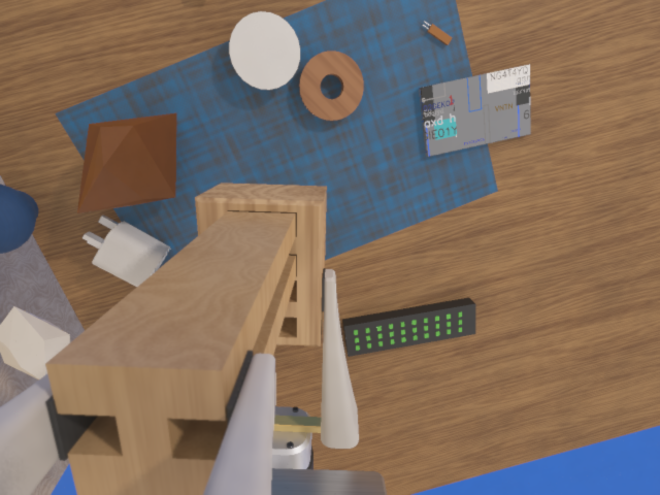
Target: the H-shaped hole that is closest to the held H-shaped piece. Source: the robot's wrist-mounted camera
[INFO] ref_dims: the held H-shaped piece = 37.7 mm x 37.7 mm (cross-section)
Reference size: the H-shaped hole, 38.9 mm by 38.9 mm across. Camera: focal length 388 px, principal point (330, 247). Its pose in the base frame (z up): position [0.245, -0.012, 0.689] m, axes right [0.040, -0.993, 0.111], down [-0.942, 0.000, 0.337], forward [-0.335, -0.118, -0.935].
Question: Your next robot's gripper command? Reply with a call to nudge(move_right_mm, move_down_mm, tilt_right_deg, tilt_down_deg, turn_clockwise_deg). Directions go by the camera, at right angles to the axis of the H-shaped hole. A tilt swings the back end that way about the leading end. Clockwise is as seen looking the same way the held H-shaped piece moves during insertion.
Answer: nudge(-0.2, 0.4, 0, 0, 0)
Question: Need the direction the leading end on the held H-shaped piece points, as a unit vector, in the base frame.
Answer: [-0.02, -0.14, -0.99]
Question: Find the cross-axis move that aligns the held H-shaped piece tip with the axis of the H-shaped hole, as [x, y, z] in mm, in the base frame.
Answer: [-0.4, 0.2, 0.0]
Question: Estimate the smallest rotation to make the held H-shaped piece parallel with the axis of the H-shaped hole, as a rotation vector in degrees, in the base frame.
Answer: [0, 0, 0]
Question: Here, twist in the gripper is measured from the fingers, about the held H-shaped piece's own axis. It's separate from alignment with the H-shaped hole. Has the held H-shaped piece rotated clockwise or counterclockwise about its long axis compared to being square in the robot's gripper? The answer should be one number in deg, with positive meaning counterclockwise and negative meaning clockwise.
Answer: 0
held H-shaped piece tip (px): (262, 244)
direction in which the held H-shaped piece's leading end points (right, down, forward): [0.03, -0.32, 0.95]
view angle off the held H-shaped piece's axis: 21°
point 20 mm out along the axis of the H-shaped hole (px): (255, 256)
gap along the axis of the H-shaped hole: 2.2 mm
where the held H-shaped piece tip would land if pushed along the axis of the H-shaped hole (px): (263, 243)
